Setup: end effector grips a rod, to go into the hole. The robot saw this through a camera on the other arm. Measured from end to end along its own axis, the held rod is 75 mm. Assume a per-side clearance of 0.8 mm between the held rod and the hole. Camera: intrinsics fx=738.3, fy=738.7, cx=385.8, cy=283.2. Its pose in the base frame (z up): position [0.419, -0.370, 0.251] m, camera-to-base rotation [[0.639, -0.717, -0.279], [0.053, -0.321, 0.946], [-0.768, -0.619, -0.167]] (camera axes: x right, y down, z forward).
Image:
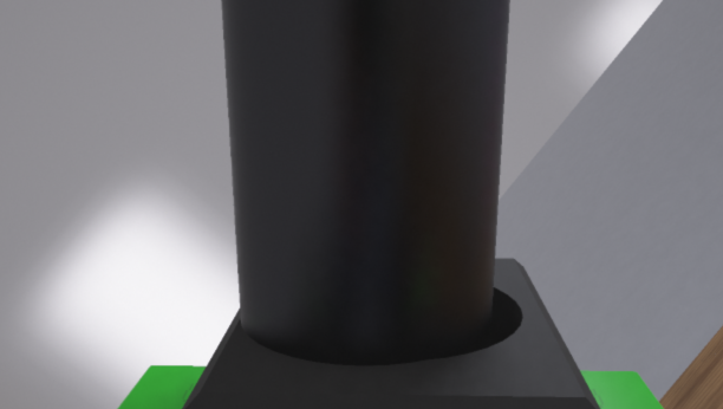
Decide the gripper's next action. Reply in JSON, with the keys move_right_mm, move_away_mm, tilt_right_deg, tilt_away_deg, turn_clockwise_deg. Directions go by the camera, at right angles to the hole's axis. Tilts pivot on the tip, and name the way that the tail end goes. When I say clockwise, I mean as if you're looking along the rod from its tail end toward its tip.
{"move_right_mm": 3.4, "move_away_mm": 2.3, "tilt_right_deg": 0, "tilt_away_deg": 0, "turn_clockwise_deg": 0}
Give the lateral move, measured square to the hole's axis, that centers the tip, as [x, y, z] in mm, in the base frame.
[2.1, 2.5, -2.5]
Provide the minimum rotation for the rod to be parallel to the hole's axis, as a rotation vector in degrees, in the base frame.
[0, 0, 0]
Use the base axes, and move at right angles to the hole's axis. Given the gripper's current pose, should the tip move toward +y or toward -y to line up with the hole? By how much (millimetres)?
2 mm +y
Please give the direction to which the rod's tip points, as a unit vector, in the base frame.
[-0.77, 0.00, -0.63]
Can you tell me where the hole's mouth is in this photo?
[394, 307]
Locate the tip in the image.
[366, 312]
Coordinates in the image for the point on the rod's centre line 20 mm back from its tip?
[366, 146]
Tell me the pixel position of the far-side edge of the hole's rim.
[392, 269]
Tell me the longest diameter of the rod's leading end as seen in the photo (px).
250
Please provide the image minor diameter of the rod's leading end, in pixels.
91
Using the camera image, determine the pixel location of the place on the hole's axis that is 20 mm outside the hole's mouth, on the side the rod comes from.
[396, 145]
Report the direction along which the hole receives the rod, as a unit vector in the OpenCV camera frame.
[-0.01, 0.95, 0.32]
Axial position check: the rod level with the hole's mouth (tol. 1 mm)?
Yes
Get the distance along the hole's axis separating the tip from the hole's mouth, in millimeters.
0
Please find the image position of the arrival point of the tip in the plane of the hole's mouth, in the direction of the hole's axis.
[366, 314]
